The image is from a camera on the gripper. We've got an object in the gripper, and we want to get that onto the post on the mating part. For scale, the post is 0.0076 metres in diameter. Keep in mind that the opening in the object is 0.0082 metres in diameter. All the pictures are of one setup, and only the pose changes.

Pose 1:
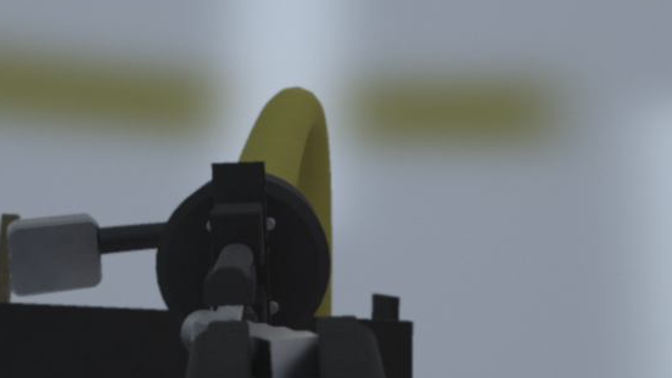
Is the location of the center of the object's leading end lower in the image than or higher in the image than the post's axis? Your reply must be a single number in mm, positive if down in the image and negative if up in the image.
0
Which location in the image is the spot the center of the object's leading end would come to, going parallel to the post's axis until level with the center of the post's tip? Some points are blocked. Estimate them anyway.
[206, 322]
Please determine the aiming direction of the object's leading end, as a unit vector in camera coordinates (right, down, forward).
[-0.34, 0.19, 0.92]

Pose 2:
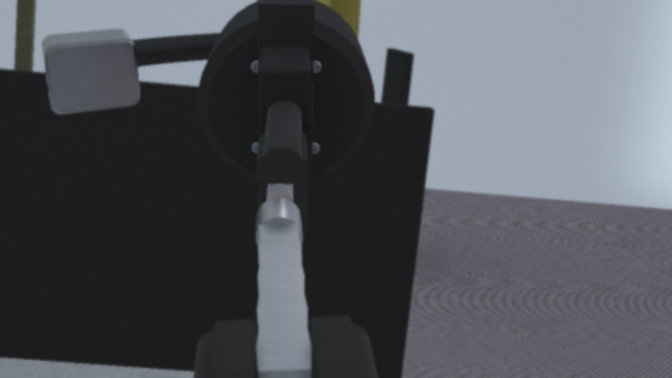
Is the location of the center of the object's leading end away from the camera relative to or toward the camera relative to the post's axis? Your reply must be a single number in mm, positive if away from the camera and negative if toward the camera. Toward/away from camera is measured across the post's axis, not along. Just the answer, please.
0
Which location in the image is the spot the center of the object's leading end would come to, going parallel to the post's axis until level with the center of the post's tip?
[279, 202]
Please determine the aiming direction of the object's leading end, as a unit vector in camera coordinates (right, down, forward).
[-0.03, -0.31, 0.95]

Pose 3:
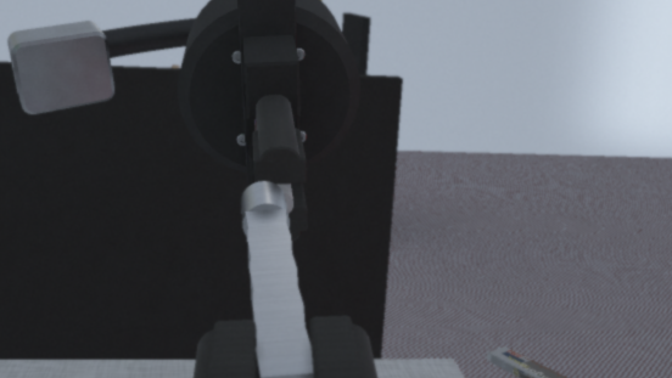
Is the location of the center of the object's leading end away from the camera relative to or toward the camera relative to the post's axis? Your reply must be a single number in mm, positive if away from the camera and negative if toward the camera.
-4
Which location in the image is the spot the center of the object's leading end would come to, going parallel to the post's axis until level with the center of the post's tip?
[262, 194]
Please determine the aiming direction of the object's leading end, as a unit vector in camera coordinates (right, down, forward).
[-0.09, -0.39, 0.92]

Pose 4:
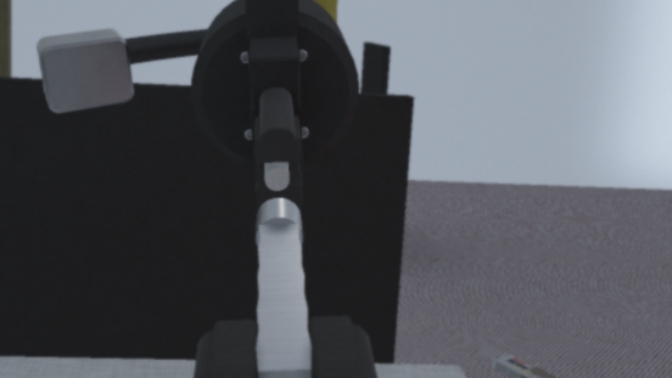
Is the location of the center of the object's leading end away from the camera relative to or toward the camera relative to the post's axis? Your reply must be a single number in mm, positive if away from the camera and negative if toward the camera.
0
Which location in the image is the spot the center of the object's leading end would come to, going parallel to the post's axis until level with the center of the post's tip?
[277, 179]
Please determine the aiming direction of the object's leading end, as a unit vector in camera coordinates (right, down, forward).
[-0.03, -0.31, 0.95]
